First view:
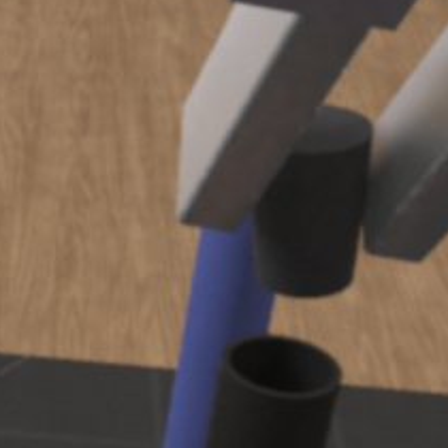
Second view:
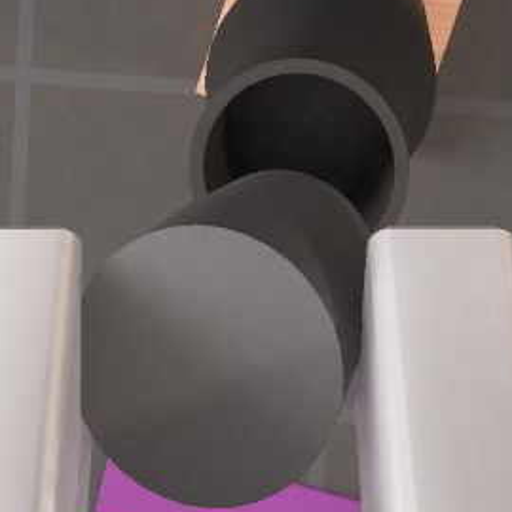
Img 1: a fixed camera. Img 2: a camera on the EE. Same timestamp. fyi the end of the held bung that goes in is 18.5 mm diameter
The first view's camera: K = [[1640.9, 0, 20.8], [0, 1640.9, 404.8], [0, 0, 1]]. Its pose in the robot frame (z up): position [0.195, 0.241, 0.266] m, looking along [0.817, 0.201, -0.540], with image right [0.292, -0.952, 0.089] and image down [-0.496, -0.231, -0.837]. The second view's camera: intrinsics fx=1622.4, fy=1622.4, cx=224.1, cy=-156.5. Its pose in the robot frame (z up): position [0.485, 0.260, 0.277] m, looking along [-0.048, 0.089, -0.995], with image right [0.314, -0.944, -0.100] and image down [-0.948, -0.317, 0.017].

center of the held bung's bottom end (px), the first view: (304, 275)
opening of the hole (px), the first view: (281, 365)
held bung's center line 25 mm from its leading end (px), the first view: (310, 137)
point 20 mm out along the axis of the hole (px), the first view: (302, 265)
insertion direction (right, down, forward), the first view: [-0.09, 0.84, 0.54]
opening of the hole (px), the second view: (298, 168)
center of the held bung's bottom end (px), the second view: (282, 265)
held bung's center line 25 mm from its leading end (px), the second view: (209, 358)
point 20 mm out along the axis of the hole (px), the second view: (285, 219)
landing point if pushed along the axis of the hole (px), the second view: (295, 208)
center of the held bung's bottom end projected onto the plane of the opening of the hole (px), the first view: (283, 376)
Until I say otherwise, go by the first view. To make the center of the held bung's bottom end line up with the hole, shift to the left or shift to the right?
left
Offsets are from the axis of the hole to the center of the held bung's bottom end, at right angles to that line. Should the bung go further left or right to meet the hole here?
left
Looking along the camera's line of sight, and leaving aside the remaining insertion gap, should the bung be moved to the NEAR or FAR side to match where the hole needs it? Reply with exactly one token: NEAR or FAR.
FAR
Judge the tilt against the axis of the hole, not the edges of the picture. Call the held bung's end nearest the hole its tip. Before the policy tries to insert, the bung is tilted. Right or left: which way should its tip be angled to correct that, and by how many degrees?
Left, 8.0 degrees
